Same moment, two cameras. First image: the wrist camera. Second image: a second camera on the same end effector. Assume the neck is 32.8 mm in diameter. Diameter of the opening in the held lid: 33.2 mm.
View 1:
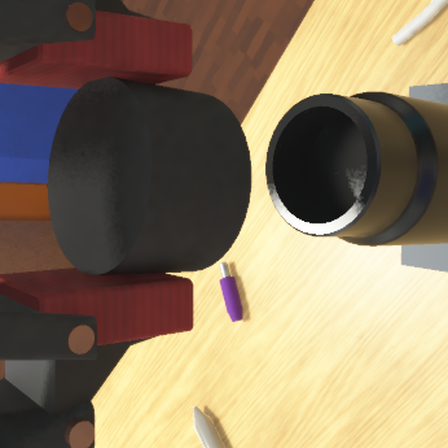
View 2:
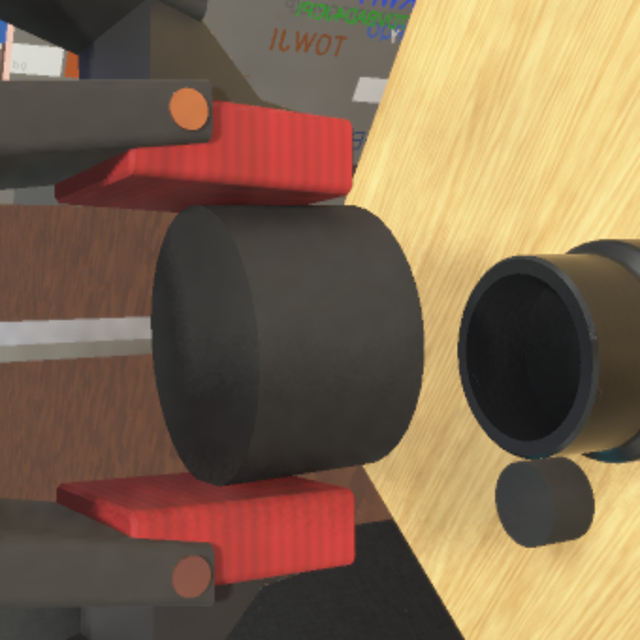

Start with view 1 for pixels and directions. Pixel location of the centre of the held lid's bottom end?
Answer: (189, 182)

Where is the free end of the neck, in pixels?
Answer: (316, 165)

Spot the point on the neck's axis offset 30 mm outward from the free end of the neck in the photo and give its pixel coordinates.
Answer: (219, 157)

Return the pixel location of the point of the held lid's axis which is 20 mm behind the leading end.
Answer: (105, 175)

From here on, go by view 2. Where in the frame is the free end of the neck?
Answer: (518, 357)

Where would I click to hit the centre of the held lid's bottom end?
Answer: (349, 335)

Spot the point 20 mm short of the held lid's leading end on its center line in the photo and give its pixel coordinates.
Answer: (217, 345)

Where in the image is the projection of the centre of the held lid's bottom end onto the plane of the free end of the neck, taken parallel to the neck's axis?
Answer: (536, 325)

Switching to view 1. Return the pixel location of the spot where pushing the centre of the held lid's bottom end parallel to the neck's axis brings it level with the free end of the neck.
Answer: (301, 186)

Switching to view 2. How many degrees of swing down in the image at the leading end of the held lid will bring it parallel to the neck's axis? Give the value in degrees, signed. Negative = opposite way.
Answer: 1

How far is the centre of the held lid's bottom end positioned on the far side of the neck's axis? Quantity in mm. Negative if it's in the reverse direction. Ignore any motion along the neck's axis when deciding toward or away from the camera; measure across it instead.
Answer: -4.5

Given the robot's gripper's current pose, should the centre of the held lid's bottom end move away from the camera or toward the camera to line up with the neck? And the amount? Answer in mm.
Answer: Away, 4.5 mm

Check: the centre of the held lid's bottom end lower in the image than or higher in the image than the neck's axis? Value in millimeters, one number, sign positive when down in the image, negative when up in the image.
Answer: -4.9

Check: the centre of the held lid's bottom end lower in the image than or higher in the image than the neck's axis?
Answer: Higher
